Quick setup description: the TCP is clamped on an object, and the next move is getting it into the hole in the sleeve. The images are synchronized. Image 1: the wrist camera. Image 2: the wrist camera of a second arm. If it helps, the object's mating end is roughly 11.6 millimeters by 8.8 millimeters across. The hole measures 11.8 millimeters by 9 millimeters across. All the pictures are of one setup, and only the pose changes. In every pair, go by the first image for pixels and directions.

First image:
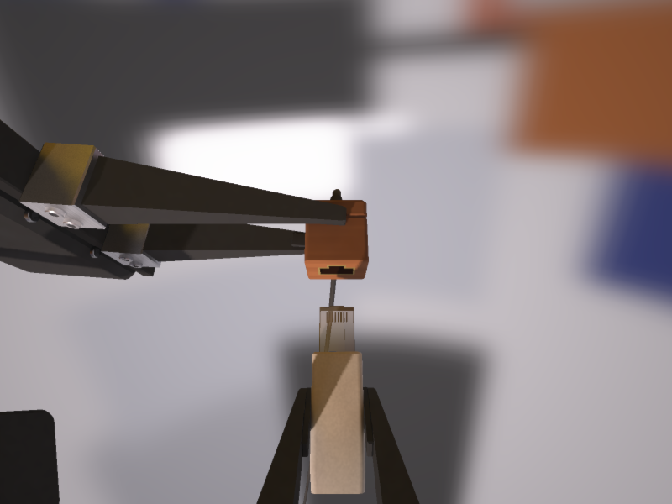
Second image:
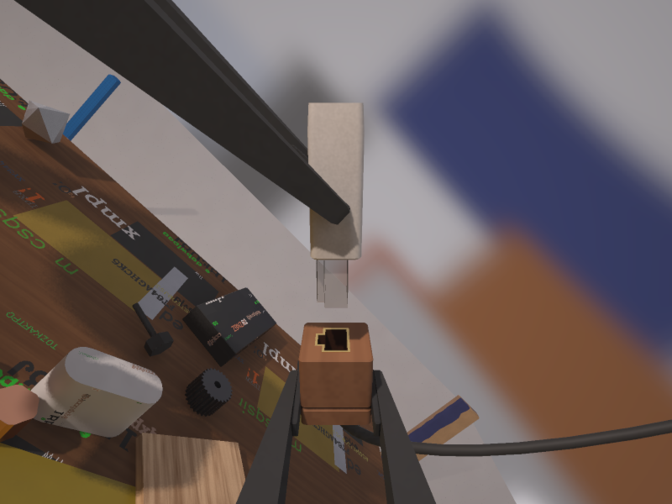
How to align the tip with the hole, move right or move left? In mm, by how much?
0.0 mm
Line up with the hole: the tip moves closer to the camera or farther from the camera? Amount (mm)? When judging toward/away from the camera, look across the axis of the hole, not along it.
0.0 mm
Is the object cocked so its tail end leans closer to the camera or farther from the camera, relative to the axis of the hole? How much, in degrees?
0 degrees
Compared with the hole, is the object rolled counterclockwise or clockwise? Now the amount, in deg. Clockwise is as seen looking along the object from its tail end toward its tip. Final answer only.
0 degrees
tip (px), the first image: (336, 308)

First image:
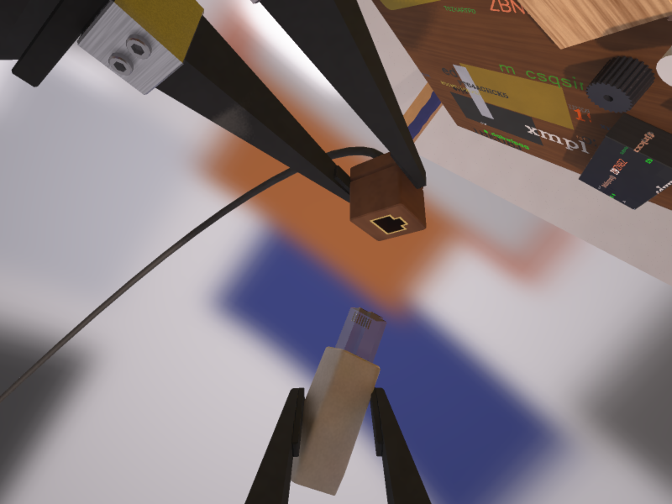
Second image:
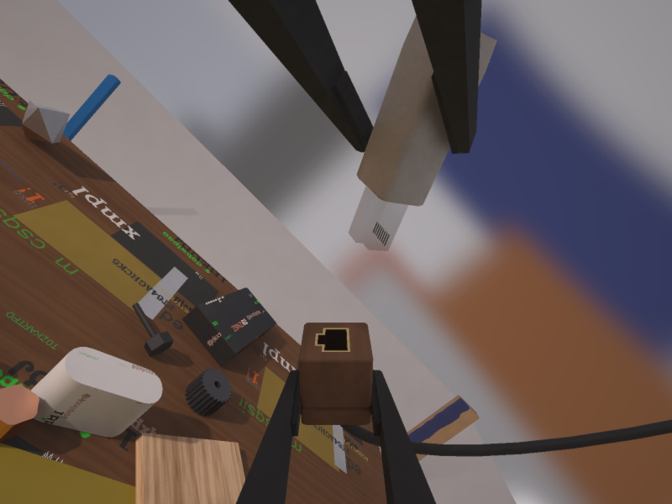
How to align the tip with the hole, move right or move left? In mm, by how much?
right, 7.7 mm
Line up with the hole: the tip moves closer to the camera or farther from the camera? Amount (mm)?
closer, 4.9 mm
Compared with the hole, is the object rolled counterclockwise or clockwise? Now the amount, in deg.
counterclockwise, 25 degrees
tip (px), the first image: (368, 314)

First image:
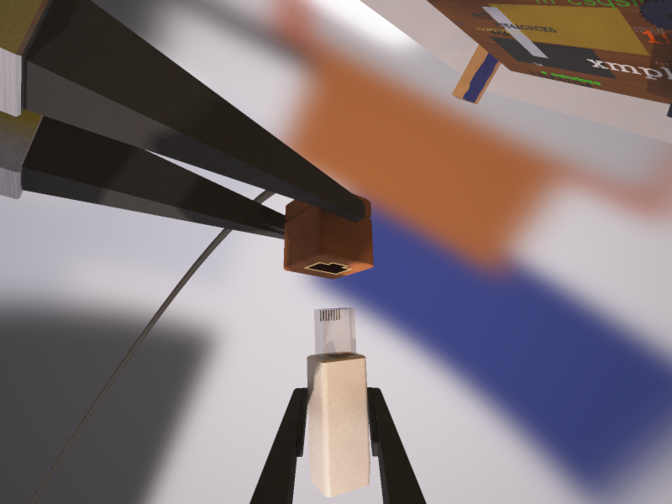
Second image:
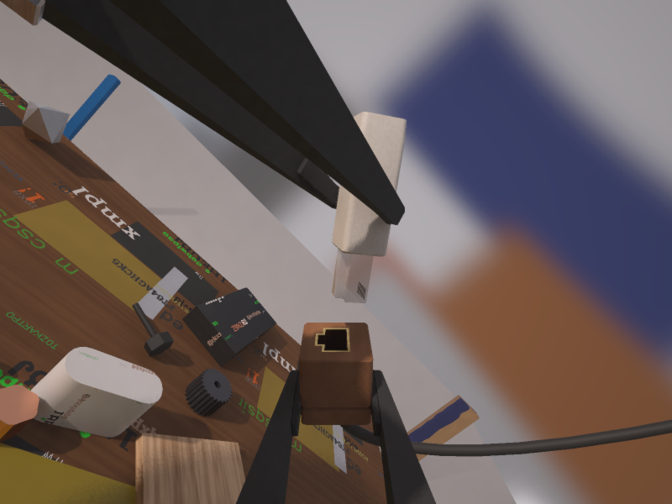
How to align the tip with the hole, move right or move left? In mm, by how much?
left, 1.9 mm
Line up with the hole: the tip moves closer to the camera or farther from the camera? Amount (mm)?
closer, 7.3 mm
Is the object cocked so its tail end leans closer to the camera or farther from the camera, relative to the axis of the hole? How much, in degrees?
farther, 11 degrees
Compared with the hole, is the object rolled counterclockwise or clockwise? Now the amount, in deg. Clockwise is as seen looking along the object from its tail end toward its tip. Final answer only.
counterclockwise, 12 degrees
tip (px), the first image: (334, 308)

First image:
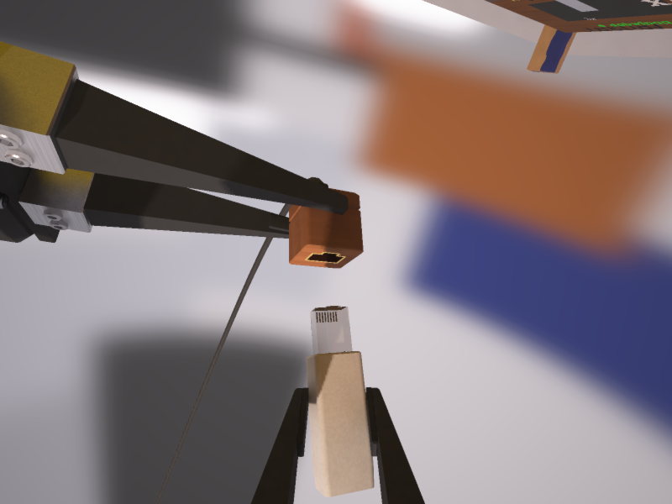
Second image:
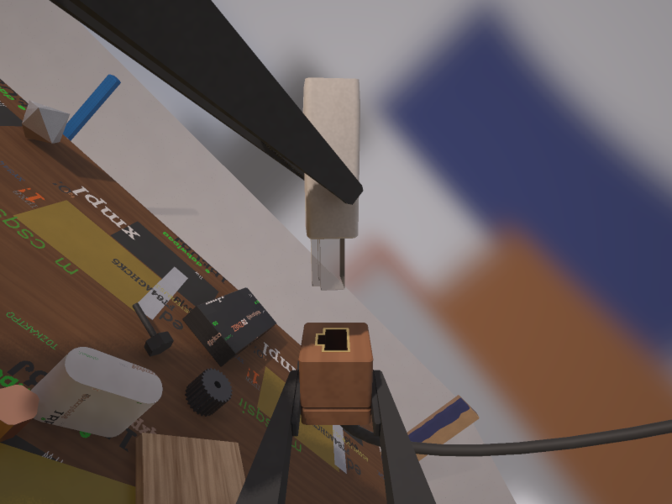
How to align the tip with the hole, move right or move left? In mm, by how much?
left, 0.6 mm
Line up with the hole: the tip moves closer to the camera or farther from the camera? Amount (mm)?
farther, 1.4 mm
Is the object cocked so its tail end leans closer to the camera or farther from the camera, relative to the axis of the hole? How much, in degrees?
farther, 1 degree
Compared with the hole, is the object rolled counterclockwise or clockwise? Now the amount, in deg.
counterclockwise, 6 degrees
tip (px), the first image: (328, 308)
